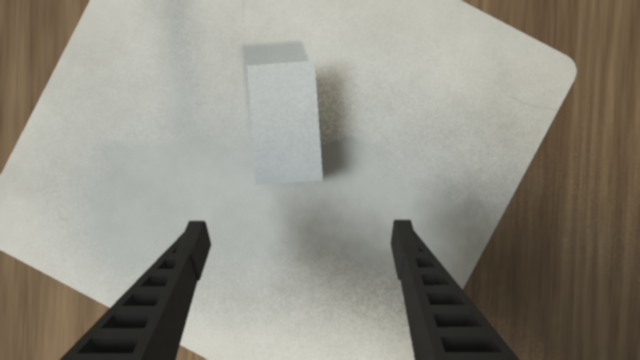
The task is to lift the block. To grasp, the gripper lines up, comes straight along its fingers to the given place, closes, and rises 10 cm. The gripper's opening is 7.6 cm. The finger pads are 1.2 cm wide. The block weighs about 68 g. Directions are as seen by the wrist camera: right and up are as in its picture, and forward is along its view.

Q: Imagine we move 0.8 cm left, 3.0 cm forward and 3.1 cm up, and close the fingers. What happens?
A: The fingers miss it, and close on air.

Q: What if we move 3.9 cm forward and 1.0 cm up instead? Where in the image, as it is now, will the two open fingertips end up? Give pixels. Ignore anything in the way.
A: (230, 203) and (377, 202)

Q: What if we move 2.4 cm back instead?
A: (189, 242) and (404, 241)

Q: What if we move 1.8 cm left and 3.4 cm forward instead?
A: (192, 223) and (342, 222)

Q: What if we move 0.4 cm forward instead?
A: (211, 231) and (389, 230)

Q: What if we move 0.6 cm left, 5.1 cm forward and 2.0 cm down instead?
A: (224, 257) and (363, 256)

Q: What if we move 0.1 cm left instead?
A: (207, 233) and (390, 231)

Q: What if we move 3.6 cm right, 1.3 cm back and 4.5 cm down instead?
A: (293, 354) and (491, 353)
